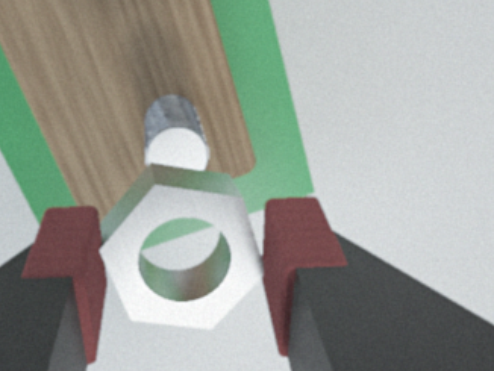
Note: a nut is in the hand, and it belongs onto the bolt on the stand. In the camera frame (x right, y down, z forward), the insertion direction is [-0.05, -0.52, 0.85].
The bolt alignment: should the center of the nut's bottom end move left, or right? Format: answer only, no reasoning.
Right
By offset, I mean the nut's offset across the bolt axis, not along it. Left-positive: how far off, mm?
2.1 mm
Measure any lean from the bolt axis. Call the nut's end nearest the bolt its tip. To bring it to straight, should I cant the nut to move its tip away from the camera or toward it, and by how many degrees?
Tip toward the camera, 3°
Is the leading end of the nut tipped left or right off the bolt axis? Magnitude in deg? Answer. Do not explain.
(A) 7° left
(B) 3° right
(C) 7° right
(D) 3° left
D
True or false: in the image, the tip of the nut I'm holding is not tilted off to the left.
False
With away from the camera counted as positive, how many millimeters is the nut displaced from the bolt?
1.3 mm
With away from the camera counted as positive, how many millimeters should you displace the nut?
-1.3 mm
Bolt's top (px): (177, 157)
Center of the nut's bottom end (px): (177, 231)
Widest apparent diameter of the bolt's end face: 59 px
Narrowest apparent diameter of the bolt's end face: 56 px
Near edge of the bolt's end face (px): (173, 128)
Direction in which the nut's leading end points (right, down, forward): [-0.09, -0.46, 0.88]
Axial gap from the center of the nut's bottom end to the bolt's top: 38.2 mm
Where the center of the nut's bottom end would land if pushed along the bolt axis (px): (169, 163)
